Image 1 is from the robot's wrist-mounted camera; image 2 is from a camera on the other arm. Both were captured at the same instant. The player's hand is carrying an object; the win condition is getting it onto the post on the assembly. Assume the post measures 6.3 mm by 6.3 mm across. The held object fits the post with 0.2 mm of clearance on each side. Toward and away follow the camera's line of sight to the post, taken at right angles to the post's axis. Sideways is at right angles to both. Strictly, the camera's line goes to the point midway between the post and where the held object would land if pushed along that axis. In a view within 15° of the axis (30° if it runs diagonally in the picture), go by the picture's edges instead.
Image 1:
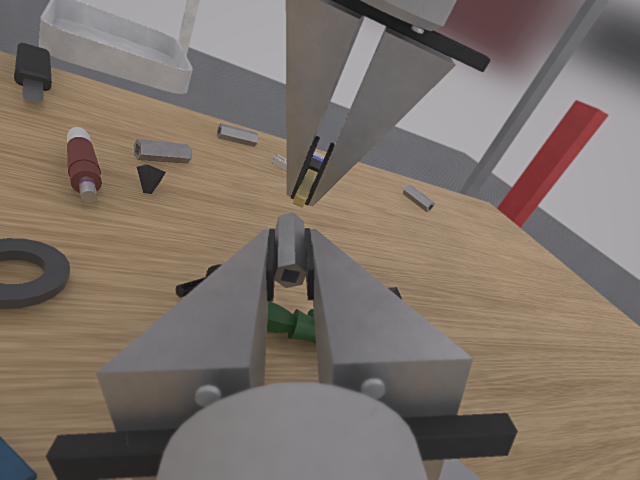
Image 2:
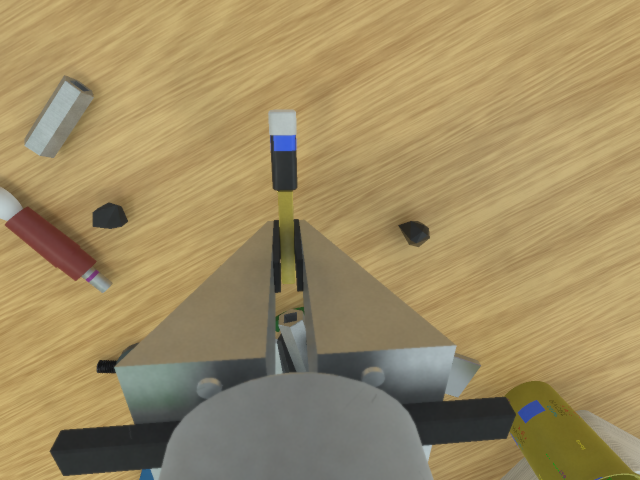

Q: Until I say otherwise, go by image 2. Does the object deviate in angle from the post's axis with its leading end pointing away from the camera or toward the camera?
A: toward
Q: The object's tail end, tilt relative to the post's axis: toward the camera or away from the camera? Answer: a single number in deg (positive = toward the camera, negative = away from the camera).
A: -5
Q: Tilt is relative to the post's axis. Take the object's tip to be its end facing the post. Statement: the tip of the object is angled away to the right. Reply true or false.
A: false
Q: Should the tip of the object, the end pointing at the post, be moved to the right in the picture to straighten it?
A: Yes
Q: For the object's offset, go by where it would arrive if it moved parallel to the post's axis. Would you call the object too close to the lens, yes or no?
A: No
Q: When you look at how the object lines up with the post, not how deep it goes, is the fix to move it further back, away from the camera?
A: No
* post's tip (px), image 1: (299, 201)
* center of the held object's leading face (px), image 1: (289, 223)
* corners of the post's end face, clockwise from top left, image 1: (296, 195), (305, 199), (301, 207), (292, 203)
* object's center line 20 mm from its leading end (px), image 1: (289, 250)
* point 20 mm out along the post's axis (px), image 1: (292, 217)
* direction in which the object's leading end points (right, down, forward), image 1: [-0.07, -0.61, 0.79]
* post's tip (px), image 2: (288, 281)
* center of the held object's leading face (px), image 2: (290, 317)
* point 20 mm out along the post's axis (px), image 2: (290, 317)
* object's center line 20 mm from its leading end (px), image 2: (300, 346)
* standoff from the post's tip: 2.2 cm
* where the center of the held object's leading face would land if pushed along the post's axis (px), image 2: (288, 278)
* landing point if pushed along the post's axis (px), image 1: (297, 206)
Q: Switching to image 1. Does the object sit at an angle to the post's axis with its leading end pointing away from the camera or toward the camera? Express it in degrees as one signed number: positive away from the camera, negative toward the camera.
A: -5
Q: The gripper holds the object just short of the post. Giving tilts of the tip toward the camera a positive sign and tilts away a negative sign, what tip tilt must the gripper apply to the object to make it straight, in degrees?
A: -5°
